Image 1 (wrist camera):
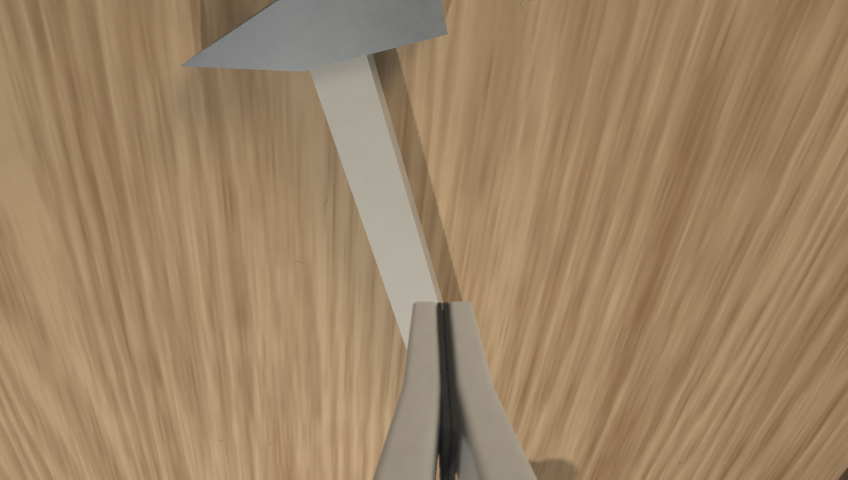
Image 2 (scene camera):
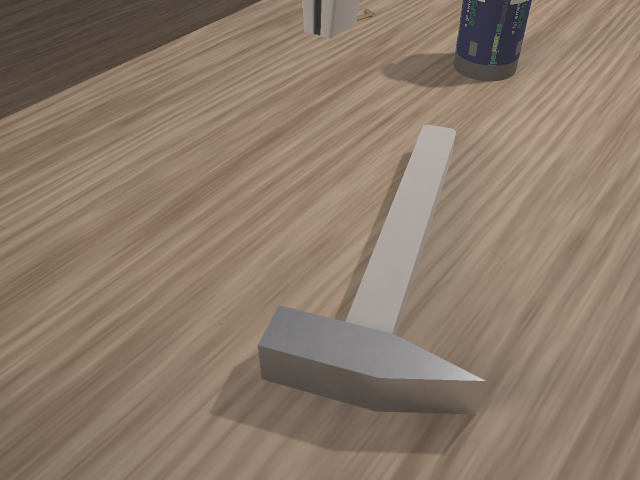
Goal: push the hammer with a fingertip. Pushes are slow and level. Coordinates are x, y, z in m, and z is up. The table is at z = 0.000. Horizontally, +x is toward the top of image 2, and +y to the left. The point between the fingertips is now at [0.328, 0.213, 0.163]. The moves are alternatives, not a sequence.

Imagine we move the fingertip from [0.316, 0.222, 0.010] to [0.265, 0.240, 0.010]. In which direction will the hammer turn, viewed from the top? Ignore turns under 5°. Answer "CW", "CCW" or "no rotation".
CCW

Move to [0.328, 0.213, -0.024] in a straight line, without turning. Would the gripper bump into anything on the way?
Yes

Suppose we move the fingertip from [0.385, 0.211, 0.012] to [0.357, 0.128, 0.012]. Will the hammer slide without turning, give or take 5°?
No

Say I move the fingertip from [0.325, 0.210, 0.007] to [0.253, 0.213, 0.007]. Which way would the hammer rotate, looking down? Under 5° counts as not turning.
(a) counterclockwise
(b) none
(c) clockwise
a
